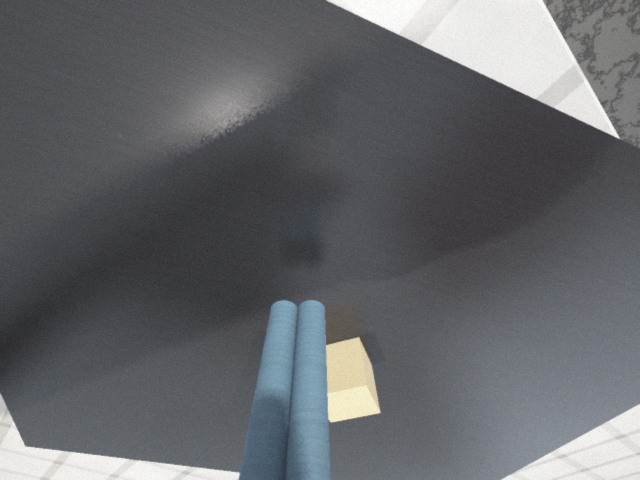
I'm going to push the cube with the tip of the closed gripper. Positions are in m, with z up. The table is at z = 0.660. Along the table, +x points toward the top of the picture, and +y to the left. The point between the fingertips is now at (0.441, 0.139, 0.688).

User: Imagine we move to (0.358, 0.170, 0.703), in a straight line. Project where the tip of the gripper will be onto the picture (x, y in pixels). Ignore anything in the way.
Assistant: (251, 432)

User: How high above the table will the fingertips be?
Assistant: 0.043 m

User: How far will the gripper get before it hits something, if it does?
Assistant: All the way
